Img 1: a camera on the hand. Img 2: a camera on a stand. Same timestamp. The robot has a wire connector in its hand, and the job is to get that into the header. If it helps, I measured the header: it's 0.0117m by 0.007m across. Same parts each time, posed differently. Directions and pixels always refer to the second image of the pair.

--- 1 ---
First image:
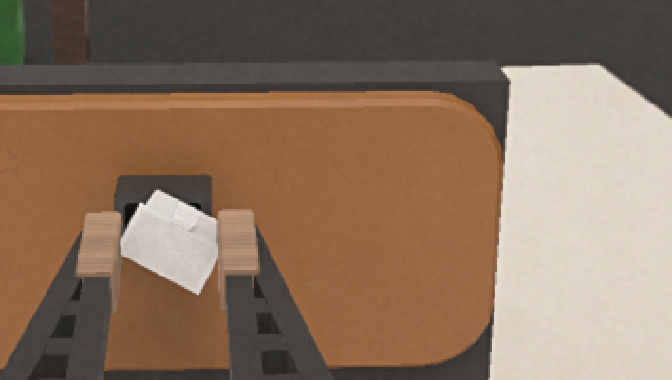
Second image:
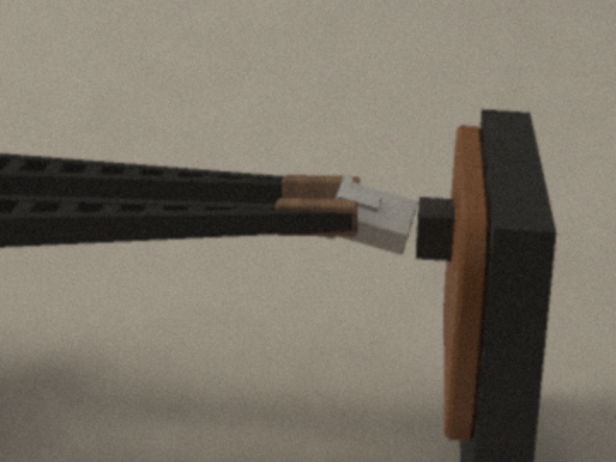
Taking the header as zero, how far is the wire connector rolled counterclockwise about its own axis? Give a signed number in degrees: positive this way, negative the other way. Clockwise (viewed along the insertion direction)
-27.5
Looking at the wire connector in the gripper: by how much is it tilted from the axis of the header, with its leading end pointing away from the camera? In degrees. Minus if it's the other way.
+0.1
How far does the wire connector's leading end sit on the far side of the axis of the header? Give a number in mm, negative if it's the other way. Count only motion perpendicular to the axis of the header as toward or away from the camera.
-3
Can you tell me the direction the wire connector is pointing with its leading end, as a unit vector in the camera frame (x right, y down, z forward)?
[0.96, 0.28, 0.05]

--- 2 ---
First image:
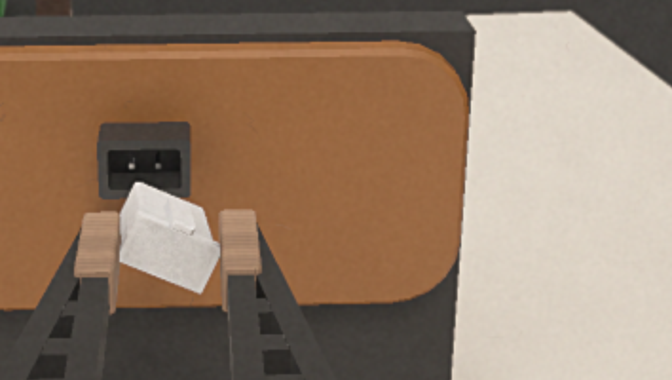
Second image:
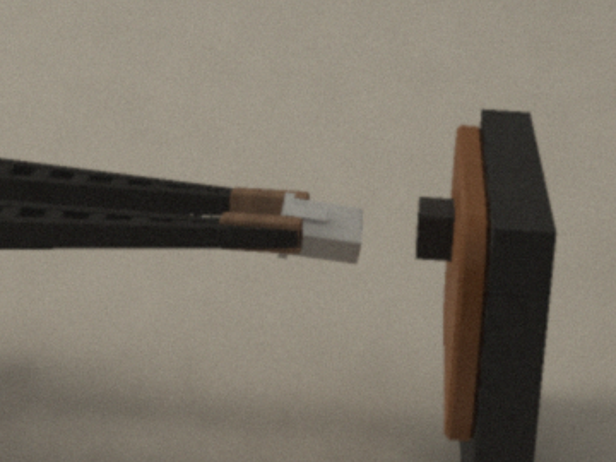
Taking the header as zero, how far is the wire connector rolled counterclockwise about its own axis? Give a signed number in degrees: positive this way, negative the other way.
-26.3
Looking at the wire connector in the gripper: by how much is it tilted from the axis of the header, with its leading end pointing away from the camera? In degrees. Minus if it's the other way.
+7.1
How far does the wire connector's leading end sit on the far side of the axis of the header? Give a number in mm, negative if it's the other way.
-2
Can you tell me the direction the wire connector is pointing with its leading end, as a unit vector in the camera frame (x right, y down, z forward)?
[0.98, 0.13, 0.16]

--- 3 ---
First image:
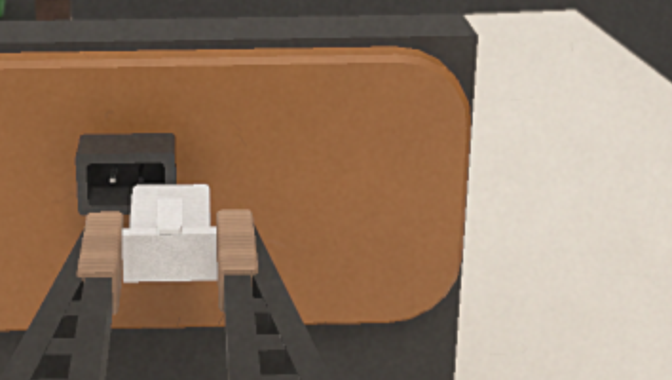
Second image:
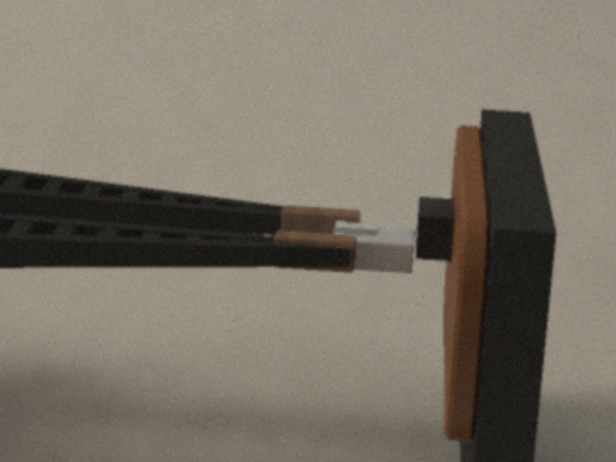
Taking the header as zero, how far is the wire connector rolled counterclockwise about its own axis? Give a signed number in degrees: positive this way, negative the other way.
-0.2
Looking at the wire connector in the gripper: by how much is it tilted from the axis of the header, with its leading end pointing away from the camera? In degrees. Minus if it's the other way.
0.0
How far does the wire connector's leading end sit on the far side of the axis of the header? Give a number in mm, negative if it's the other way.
-5
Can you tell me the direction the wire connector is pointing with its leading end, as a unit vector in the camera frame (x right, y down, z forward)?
[1.00, 0.06, 0.03]

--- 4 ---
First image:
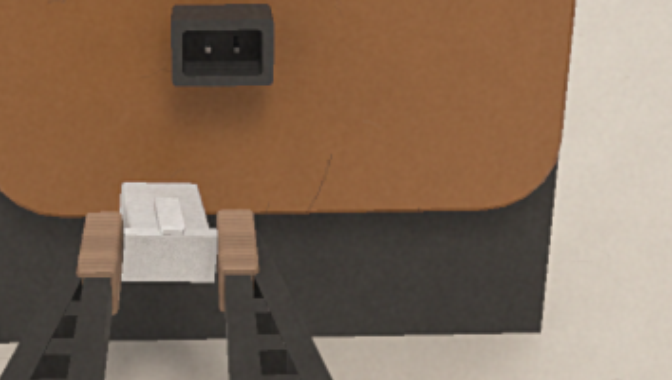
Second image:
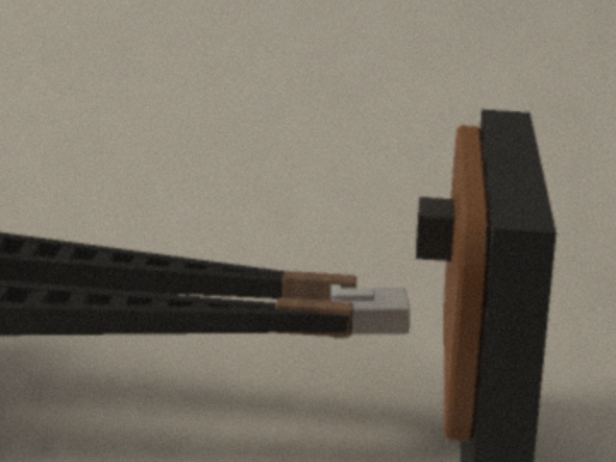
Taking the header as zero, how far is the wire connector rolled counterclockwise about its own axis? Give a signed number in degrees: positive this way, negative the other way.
-5.6
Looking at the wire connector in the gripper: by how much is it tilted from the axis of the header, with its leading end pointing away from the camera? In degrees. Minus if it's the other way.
+5.7
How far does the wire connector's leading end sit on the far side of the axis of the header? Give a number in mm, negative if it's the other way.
+17
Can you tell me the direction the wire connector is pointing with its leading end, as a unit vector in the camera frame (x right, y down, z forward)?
[0.99, -0.01, 0.13]

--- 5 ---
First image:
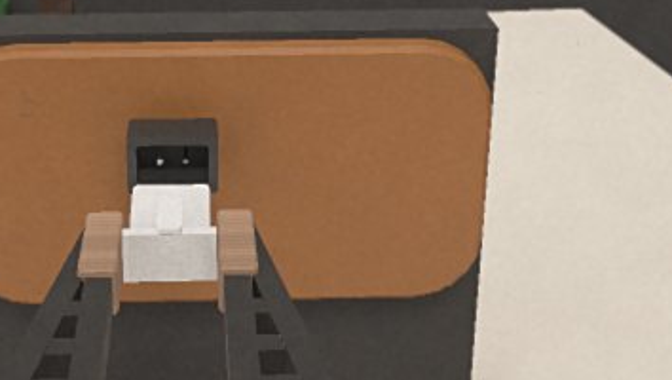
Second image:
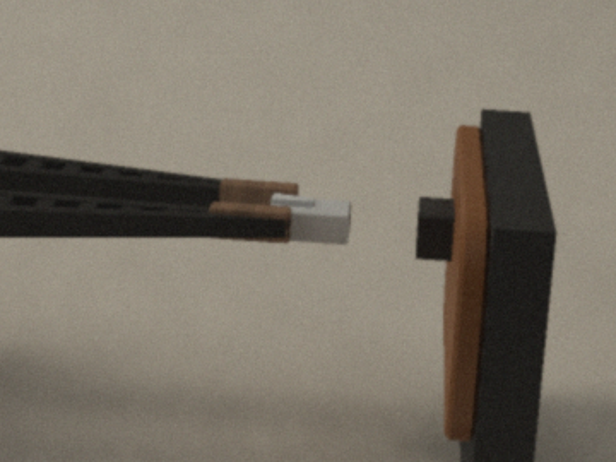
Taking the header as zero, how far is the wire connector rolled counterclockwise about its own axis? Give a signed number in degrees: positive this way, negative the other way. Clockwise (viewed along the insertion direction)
0.0
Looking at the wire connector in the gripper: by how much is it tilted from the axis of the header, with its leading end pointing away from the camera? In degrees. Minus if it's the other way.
0.0
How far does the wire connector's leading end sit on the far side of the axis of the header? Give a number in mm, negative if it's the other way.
0
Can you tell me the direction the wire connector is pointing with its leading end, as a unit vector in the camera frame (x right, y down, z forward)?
[1.00, 0.06, 0.03]

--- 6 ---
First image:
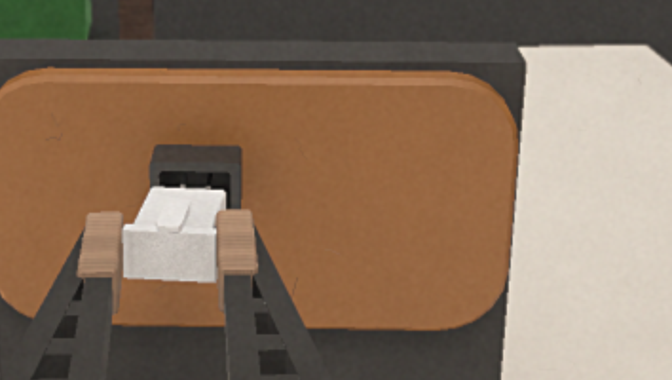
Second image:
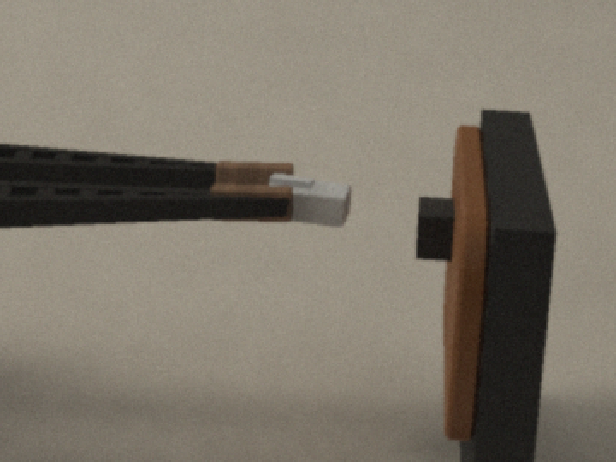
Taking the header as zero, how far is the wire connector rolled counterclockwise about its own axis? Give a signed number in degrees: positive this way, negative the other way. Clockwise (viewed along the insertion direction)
0.0
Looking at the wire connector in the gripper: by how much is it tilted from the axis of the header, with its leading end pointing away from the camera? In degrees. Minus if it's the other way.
-4.1
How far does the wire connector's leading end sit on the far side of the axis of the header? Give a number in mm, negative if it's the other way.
-1
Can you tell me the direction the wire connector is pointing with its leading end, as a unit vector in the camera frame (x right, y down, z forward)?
[0.99, 0.12, -0.03]
